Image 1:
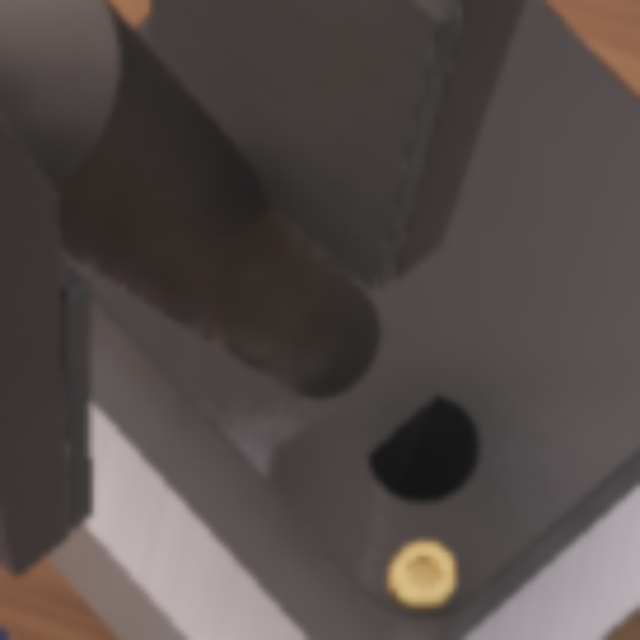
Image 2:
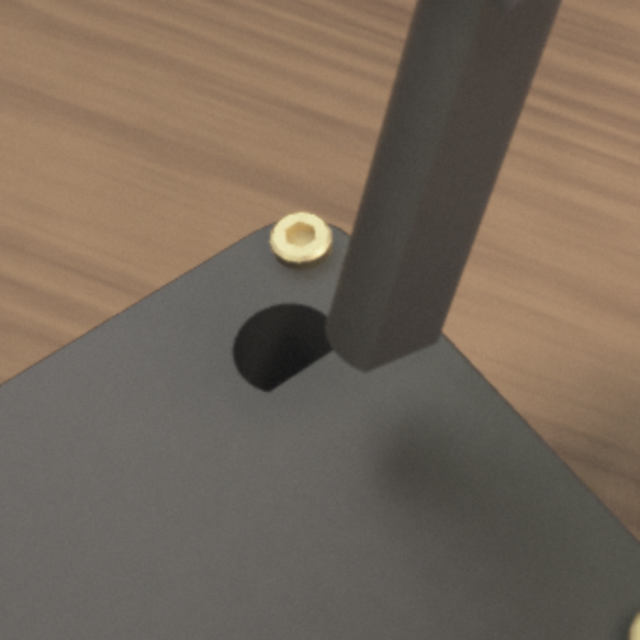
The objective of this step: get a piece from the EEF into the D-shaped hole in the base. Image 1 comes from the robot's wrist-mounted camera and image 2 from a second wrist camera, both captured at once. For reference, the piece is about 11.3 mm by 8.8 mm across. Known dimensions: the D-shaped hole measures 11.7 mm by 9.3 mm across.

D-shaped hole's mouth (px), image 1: [423, 448]
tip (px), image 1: [322, 338]
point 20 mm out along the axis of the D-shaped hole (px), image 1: [454, 372]
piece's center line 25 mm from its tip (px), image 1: [267, 292]
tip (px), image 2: [382, 336]
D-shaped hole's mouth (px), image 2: [286, 347]
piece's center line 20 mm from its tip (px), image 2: [432, 180]
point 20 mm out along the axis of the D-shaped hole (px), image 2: [263, 239]
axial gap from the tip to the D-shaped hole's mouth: 13.5 mm
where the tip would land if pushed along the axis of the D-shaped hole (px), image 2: [389, 403]
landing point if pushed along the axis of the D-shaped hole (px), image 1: [312, 391]
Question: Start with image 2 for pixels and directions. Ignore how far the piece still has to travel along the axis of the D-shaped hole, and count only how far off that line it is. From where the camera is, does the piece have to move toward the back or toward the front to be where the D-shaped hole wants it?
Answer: back
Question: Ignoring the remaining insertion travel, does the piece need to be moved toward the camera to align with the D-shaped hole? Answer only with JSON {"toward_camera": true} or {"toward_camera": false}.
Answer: {"toward_camera": false}
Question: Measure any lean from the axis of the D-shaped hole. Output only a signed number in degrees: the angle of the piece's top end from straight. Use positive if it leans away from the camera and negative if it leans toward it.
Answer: 10
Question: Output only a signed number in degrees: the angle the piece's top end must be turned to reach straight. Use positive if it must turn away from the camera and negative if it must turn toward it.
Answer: -10
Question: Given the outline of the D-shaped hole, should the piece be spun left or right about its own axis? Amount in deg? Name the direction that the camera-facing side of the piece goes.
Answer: 0°
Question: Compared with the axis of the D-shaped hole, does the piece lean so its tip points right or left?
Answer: left
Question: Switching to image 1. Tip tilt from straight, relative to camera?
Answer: 18° away from the camera.
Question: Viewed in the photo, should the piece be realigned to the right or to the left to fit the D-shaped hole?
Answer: Right
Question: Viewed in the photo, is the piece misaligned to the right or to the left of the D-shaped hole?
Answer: Left
